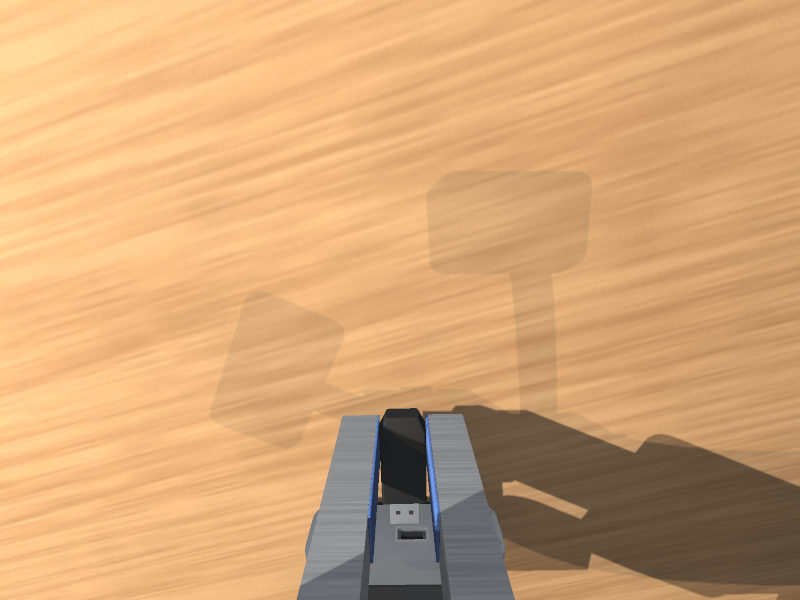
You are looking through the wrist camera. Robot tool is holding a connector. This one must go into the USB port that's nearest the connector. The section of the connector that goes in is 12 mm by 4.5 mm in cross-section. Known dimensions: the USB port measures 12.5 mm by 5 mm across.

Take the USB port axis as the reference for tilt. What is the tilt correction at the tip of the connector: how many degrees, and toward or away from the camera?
5° away from the camera
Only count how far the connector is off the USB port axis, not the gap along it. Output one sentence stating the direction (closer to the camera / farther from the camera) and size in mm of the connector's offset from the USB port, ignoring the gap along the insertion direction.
The connector is 1.8 mm closer to the camera.
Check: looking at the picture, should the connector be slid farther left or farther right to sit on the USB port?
Farther right
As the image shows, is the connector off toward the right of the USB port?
No
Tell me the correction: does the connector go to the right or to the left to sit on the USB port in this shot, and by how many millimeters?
To the right, 2.8 millimeters
